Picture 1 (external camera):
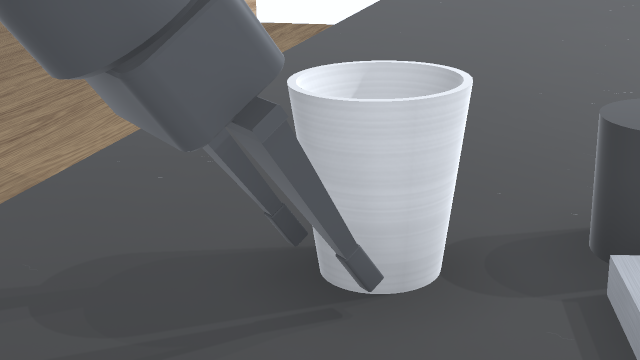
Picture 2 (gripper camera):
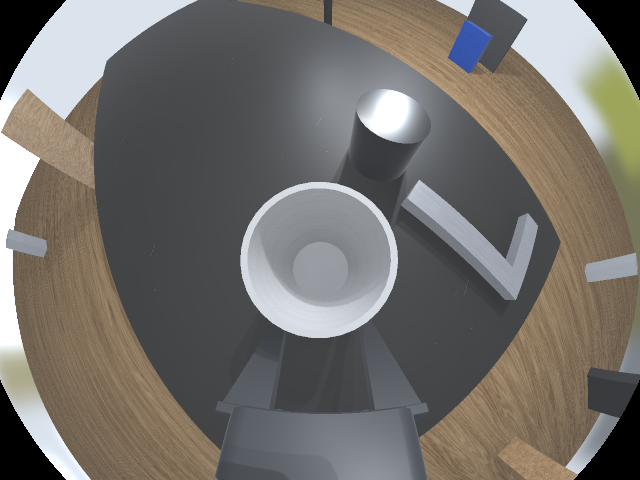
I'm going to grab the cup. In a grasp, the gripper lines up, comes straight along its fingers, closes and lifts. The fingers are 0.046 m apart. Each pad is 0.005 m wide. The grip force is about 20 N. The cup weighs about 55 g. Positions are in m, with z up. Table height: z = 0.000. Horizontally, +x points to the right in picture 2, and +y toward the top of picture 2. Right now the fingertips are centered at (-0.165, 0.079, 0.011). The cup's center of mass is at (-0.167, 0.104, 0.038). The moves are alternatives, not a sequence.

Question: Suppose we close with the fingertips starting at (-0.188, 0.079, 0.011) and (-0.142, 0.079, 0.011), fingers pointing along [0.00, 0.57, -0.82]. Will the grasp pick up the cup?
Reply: No.

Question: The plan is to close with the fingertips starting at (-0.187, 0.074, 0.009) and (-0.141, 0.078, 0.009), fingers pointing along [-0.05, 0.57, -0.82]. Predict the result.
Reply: A finger catches its edge, and pushes it aside.
